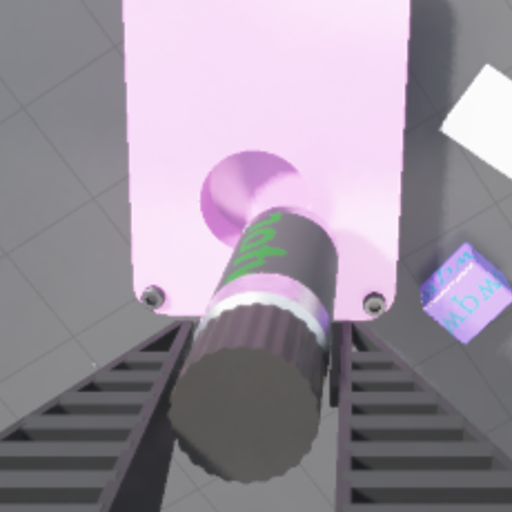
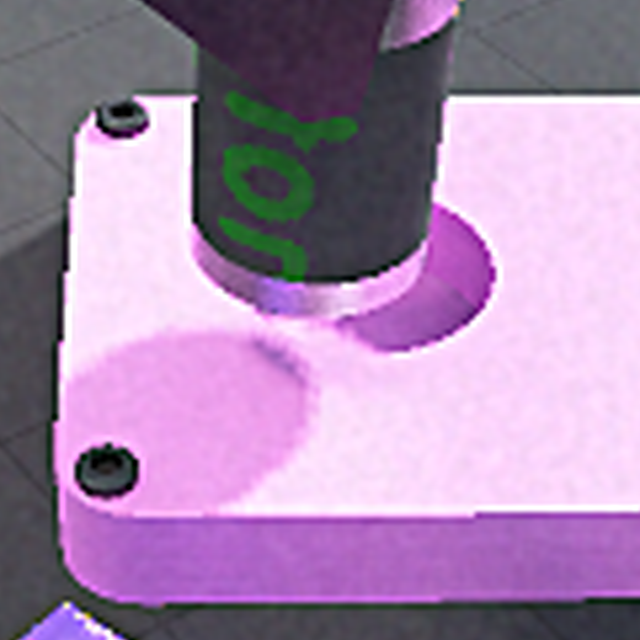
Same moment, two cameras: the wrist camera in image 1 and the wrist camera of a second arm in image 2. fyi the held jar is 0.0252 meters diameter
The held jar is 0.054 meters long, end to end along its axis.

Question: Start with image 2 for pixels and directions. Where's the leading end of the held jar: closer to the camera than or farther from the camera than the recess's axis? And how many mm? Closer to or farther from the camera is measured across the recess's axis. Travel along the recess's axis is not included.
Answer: closer, 10.9 mm
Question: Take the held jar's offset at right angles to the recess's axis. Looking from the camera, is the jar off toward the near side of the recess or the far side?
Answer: Near side
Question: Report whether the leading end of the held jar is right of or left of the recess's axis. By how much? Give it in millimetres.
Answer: left, 6.6 mm
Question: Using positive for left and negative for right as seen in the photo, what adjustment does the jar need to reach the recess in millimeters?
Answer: -6.6 mm
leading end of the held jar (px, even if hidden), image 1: (289, 250)
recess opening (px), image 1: (255, 203)
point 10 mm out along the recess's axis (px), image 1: (248, 220)
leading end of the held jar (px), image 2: (306, 255)
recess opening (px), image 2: (365, 266)
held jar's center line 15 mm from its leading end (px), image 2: (316, 140)
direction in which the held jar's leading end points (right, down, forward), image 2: [-0.03, 0.76, 0.65]
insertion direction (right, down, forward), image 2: [0.01, 0.75, 0.66]
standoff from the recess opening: 10.3 mm
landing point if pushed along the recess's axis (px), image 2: (303, 327)
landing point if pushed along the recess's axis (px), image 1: (293, 230)
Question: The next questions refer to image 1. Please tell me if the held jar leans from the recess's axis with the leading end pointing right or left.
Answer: right
